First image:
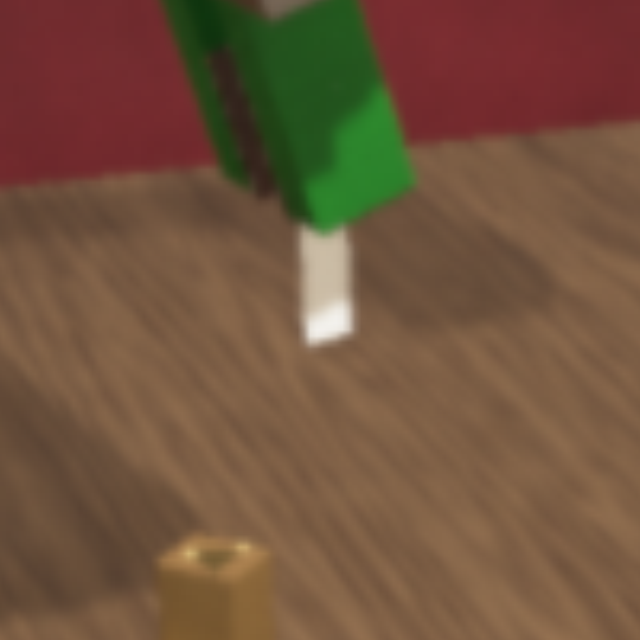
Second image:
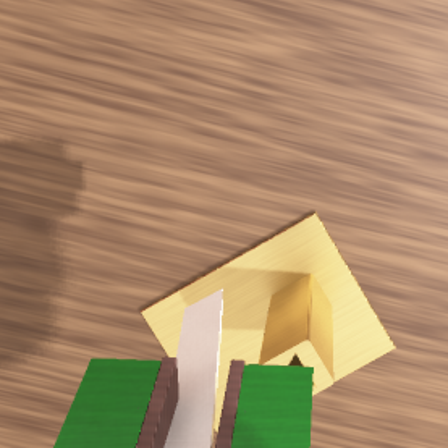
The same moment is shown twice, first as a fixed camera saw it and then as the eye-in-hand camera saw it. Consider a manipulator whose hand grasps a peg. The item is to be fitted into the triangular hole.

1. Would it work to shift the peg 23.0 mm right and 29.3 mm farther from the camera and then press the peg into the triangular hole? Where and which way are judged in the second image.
No. Swing the peg's back end 7° left and 4° closer to the camera, pivoting on its tip. Twist it 33° counterclockwise, as seen from its back end. Then make that move, and slide it straight in.
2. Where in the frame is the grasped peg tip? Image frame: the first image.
(321, 333)
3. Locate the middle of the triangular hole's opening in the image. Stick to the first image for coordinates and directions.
(214, 557)
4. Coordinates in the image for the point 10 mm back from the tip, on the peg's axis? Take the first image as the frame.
(319, 284)
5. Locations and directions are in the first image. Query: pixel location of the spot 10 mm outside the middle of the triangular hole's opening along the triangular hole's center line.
(212, 504)
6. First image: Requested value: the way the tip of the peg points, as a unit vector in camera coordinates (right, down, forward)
[-0.02, 0.78, 0.63]
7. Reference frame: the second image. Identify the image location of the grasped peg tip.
(209, 306)
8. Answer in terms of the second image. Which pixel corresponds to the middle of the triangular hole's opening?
(295, 375)
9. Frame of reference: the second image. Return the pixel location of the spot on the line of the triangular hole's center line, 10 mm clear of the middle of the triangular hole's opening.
(293, 398)
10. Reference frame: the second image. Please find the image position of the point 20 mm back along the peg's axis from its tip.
(203, 366)
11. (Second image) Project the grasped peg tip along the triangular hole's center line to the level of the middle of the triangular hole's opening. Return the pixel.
(230, 253)
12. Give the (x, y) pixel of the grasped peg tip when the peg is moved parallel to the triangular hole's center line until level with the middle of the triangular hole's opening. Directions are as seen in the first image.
(324, 483)
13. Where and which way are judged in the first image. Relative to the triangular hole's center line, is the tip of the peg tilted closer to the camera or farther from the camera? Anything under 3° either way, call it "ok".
farther
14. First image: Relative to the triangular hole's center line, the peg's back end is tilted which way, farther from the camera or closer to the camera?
closer
